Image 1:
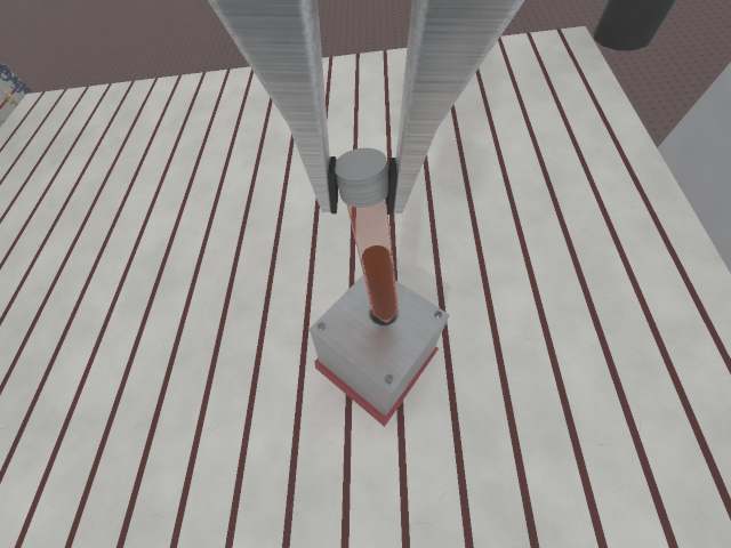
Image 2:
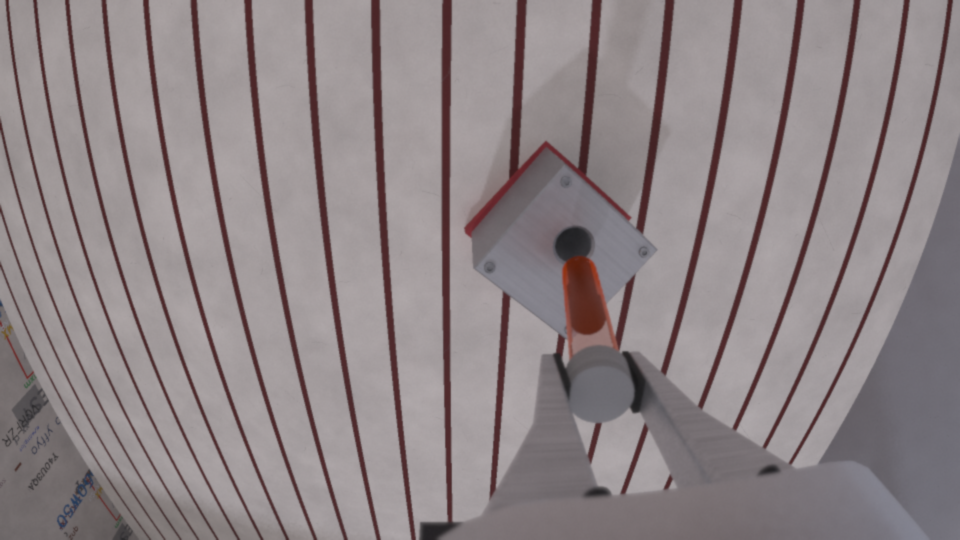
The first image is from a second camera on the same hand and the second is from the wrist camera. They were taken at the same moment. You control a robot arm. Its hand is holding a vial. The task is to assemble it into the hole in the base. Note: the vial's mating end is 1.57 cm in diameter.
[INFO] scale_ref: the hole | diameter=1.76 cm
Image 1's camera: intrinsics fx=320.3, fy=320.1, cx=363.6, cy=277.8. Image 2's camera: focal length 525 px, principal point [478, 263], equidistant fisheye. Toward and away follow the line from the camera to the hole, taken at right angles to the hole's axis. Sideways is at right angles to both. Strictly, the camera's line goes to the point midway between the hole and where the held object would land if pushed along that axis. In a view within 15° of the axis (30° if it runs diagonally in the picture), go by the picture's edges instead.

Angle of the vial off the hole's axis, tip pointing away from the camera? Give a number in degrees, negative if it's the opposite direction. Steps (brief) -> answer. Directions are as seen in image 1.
Tip at [386, 319]
50 mm back along its center line: [378, 270]
If it were straight, that would be at [392, 272]
The difference has a component of 0.5 px away from the camera
At about 1.6 px/mm, that's 0.5 / 1.6 = 0.3 mm
Its tail end leans asin(0.3 / 50) = 0° that way
Answer: 0
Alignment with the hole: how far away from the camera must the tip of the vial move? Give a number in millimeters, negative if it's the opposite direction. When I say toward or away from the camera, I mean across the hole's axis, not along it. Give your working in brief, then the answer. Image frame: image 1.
Image 1: tip at [386, 319], hole at [383, 312]
Image 2: tip at [577, 262], hole at [574, 246]
Let g be the gap along the axis, d the offset away from image 1's camera, and s the offset to the right in image 1
s ≈ 2.6 mm
In image 1 it looks -4.6 mm out along the axis: 0.5 g + 0.87 d - 0.01 s = -4.6
In image 2 it looks 7.2 mm out along the axis: 0.38 g - 0.69 d + 0.61 s = 7.2
Solving: g = 2.6 mm, d = -6.7 mm
Answer: 6.7
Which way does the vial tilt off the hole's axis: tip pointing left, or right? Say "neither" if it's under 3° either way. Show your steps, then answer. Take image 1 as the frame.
Tip at [386, 319]
50 mm back along its center line: [378, 270]
If it were straight, that would be at [392, 272]
The difference has a component of 14.5 px left
At about 2.0 px/mm, that's 14.5 / 2.0 = 7.2 mm
Its tail end leans asin(7.2 / 50) = 8° that way, so its tip points right
Answer: right
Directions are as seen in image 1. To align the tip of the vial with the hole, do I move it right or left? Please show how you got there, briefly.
Tip at [386, 319], hole at [383, 312]
Gap along the axis ≈ 2.6 mm
Pushed straight in, it lands at [386, 321]
Its miss has a component of 4.0 px right
Scale that way ≈ 1.57 px/mm
Offset = 4.0 / 1.57 = 2.5 mm
Answer: left
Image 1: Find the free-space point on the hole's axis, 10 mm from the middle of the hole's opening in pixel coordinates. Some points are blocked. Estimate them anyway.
[384, 304]
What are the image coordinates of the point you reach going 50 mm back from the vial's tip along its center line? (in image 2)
[585, 305]
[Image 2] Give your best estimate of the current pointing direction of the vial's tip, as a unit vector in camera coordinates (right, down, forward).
[0.12, -0.33, 0.94]
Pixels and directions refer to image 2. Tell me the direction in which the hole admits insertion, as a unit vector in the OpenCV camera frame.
[-0.03, -0.36, 0.93]
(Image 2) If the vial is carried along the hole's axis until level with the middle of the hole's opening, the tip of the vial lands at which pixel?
[576, 260]
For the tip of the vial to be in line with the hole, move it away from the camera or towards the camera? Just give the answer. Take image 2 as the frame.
towards
